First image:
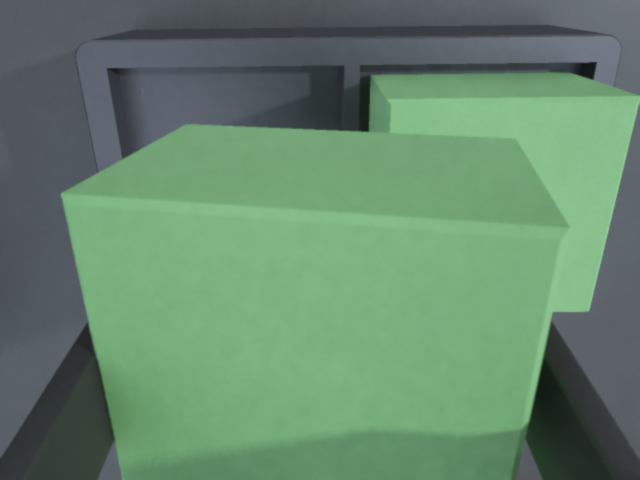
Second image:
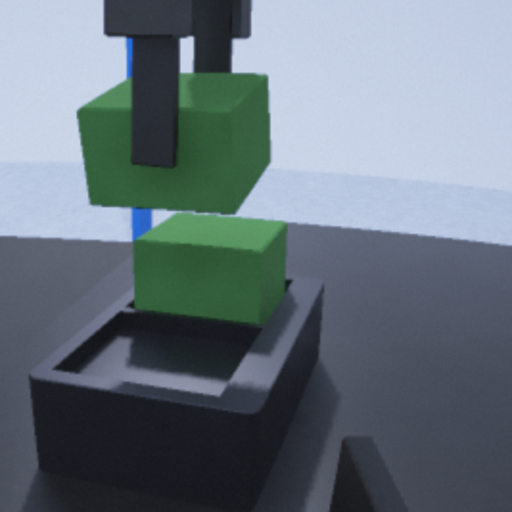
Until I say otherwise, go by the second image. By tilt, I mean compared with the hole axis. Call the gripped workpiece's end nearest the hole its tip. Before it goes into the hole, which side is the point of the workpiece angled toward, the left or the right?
It's angled toward the right.

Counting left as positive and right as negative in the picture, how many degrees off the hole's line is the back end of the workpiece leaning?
4.0°

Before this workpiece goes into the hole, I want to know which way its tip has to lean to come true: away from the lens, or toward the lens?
Toward the lens

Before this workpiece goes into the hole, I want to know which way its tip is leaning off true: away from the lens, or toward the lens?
Away from the lens

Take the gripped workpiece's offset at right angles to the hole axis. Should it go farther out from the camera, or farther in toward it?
Farther in toward the camera, 22 mm.

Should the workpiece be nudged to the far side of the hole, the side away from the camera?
No

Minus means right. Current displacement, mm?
-7 mm

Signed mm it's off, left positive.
-7 mm

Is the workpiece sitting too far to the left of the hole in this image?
No
